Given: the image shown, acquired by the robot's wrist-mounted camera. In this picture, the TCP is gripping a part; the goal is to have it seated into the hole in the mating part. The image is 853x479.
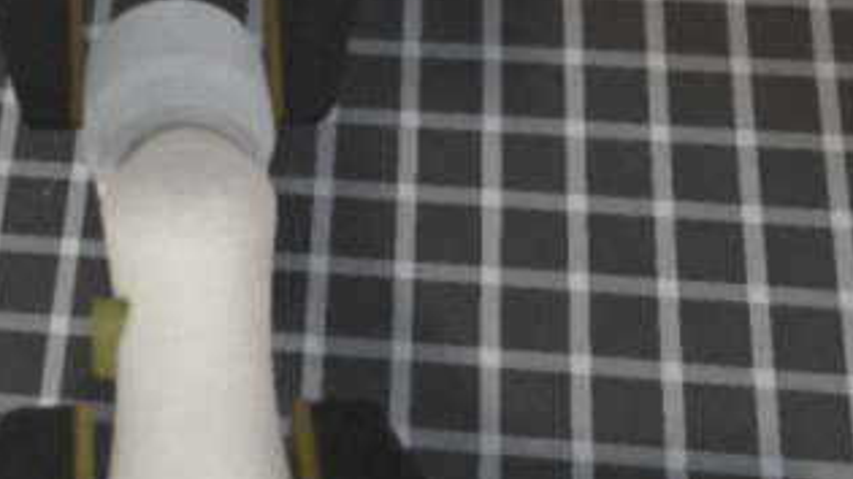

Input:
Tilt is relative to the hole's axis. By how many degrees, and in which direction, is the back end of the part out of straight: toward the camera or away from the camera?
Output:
6°, away from the camera
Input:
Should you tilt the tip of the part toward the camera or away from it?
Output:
away
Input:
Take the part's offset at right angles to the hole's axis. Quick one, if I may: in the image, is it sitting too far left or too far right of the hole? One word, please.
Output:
right
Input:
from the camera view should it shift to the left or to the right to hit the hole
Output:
to the left
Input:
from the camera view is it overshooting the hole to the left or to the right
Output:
to the right
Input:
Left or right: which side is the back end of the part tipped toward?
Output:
Left
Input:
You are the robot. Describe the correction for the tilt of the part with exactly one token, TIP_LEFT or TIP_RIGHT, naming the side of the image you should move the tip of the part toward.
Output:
TIP_LEFT
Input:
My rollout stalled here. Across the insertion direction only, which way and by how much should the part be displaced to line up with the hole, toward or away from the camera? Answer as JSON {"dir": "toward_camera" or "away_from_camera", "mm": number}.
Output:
{"dir": "away_from_camera", "mm": 4.4}
